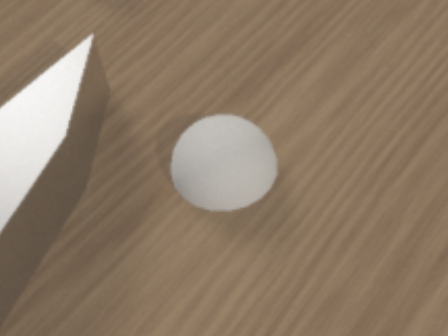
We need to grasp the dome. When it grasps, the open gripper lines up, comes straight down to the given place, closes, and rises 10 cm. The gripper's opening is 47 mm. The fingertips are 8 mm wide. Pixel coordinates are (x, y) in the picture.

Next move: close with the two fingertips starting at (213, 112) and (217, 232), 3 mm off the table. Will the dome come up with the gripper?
Yes
